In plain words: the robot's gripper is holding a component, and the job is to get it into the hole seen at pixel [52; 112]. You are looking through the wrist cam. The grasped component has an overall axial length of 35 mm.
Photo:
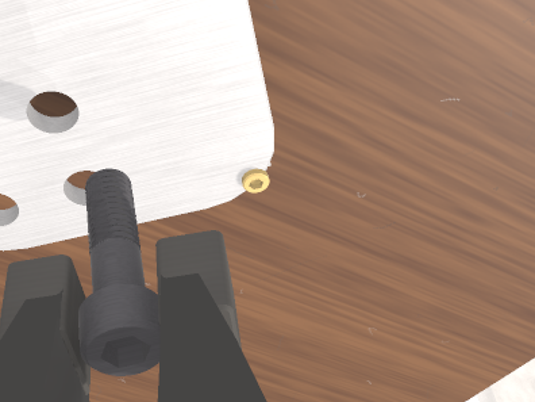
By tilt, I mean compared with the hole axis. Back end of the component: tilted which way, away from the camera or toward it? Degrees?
Toward the camera, 3°
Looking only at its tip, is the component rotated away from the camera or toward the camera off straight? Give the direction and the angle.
Away from the camera, 3°
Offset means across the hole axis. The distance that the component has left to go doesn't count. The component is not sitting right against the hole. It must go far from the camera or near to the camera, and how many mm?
Near to the camera, by 1.9 mm.
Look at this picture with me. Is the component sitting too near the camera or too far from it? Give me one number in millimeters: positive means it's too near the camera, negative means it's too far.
-1.9 mm
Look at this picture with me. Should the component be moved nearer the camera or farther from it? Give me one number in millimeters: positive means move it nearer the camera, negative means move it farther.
+1.9 mm
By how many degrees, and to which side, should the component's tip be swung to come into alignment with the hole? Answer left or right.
4 degrees, right
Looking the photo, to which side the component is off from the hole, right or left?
Right
